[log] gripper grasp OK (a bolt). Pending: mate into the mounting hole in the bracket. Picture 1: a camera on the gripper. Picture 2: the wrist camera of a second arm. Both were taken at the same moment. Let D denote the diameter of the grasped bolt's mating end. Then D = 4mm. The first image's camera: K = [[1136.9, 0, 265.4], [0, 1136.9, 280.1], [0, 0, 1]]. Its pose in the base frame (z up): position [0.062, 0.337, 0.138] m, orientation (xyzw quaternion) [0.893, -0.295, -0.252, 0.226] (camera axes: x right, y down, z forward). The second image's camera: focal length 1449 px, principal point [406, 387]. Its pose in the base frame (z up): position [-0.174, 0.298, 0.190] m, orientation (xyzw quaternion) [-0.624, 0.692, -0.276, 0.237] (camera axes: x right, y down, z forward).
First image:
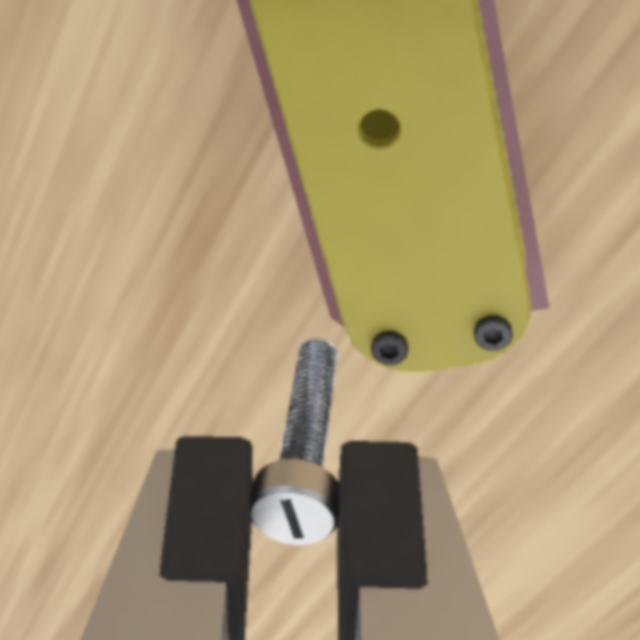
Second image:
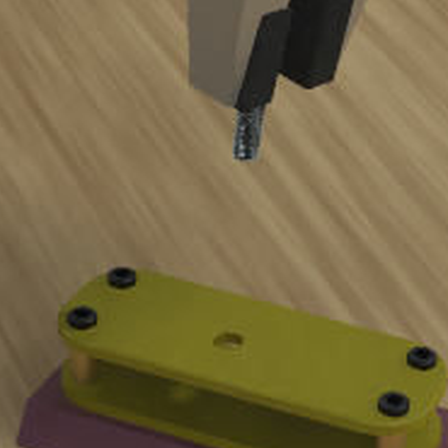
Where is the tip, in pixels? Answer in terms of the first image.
[318, 351]

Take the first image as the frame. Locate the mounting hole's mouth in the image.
[379, 129]

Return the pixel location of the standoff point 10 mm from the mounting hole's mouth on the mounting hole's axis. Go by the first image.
[374, 166]

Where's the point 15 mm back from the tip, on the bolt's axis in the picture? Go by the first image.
[299, 472]

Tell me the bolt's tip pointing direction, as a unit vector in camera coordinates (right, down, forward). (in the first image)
[0.14, -0.65, 0.75]

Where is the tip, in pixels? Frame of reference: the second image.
[244, 155]

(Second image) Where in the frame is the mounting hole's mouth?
[227, 339]

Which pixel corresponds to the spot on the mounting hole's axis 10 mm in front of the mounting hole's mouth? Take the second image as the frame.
[228, 290]

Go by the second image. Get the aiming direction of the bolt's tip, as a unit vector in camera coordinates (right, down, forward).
[-0.19, 0.73, 0.66]

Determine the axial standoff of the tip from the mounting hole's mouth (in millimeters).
38.3

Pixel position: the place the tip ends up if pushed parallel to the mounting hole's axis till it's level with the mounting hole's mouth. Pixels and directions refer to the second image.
[241, 362]

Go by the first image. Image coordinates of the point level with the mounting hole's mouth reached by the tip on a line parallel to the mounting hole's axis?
[348, 171]

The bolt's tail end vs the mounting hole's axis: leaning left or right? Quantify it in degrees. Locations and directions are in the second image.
5.9° right

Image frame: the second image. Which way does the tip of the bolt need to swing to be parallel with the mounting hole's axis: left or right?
Right

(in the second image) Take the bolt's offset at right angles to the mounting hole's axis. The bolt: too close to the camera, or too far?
Too close

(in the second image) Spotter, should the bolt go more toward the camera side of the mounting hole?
No

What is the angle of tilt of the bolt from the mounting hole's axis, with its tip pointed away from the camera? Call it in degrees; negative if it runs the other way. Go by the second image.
5.6

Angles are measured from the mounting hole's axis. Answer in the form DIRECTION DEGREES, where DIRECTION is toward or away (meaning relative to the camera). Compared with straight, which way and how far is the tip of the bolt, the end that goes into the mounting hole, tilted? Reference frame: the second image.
away 5.6
